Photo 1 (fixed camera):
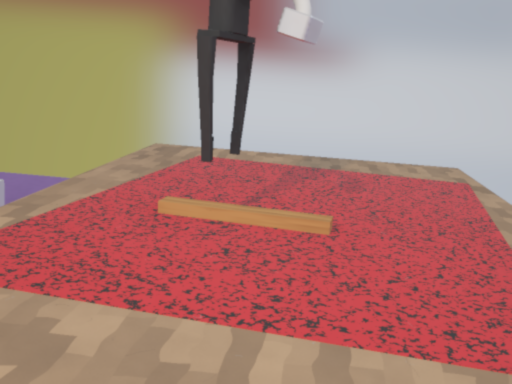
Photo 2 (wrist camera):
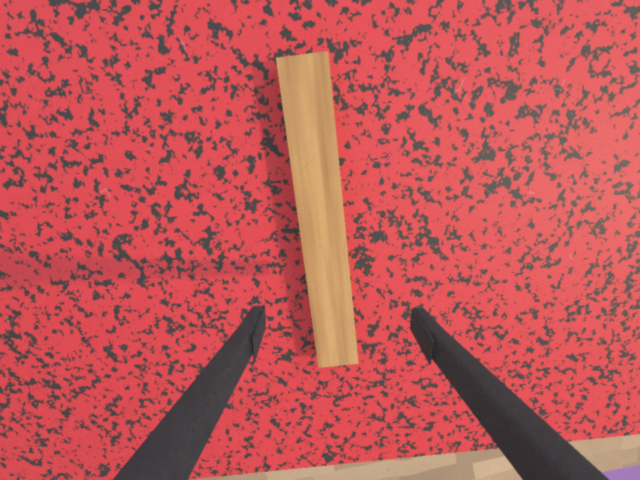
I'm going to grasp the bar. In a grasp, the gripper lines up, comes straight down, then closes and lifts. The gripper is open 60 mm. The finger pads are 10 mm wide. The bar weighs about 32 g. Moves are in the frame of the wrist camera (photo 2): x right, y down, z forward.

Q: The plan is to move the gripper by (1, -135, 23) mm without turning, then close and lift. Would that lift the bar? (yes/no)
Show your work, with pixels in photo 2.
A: Open fingertips: (275, 28) and (397, 31)
Their height above the table: 4 mm
Way in: clear.
Between the pads: nothing. They close 7 mm to the side of it.
Answer: no
